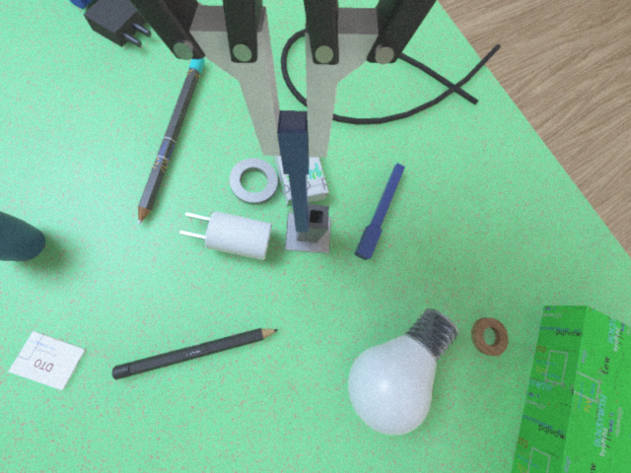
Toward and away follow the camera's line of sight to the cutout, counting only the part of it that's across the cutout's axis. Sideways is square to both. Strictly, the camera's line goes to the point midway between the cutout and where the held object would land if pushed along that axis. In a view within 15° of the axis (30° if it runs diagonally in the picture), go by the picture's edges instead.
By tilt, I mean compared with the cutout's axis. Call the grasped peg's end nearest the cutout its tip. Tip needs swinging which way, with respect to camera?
Away from the camera.
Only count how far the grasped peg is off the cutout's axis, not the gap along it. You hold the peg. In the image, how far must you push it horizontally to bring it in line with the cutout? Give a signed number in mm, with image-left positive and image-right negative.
-4 mm
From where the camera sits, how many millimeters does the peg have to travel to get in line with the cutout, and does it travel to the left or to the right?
4 mm, to the right
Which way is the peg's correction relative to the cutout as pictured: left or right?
Right
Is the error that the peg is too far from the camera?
No
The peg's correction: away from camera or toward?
Away from the camera.
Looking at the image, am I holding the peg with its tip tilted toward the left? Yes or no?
No
